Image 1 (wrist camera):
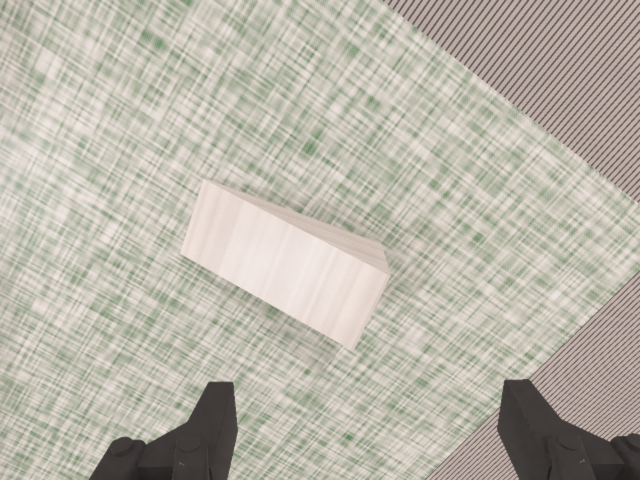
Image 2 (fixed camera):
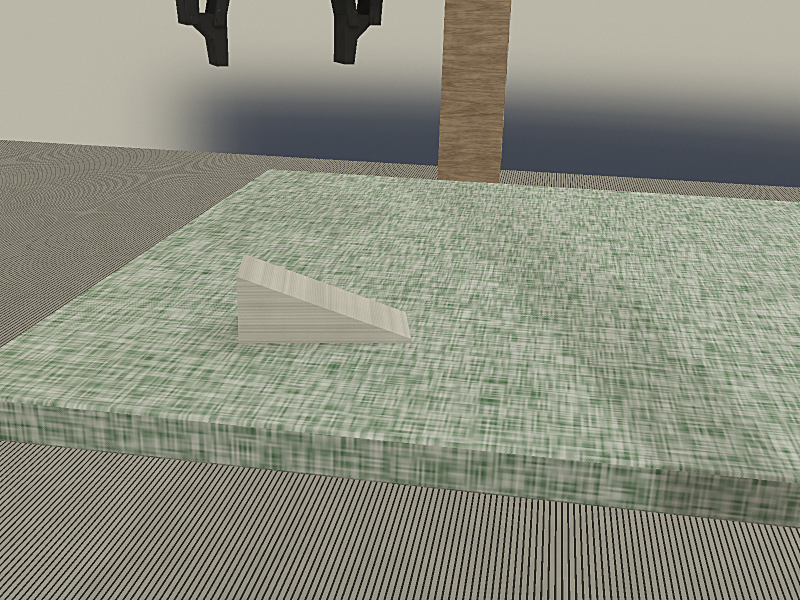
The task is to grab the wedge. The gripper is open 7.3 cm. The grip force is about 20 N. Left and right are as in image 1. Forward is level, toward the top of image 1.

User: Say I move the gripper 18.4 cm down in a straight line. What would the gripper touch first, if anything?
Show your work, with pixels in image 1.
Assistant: Path of the gripper's tip: (367, 406) to (343, 204)
Height above the table: 19.0 cm to 0.6 cm
After 16.8 cm, a finger hits the wedge at (282, 227).
Answer: The wedge
